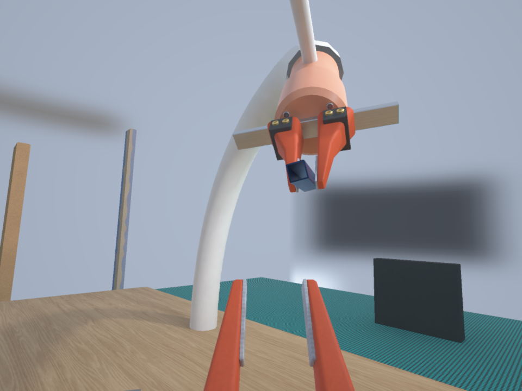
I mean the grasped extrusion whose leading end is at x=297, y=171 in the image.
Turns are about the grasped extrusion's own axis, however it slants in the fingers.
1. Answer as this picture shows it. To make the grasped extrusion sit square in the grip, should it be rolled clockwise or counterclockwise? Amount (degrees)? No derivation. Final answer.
8 degrees clockwise

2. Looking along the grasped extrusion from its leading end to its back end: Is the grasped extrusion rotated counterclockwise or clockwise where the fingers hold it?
counterclockwise

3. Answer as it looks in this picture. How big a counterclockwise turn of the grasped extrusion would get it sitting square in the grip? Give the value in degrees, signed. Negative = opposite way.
-8
